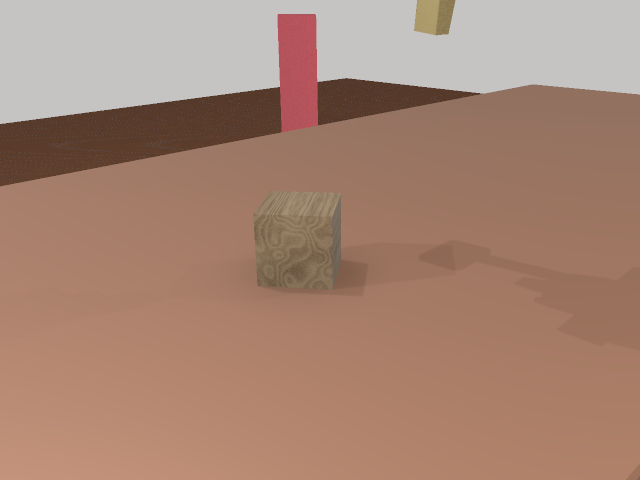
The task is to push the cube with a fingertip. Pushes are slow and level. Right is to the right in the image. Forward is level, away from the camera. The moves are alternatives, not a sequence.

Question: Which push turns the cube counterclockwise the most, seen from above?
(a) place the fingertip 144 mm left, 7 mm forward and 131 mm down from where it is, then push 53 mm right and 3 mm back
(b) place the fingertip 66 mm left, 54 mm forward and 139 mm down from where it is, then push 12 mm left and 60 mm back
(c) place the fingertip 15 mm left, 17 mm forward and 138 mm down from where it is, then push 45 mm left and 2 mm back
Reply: (c)
